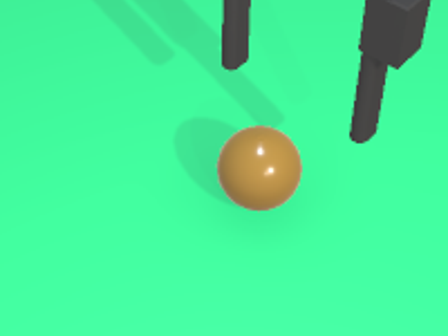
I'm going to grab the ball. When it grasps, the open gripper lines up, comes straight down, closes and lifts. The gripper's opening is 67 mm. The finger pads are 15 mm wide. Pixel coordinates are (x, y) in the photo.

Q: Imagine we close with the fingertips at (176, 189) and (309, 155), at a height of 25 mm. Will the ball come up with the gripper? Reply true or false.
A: true
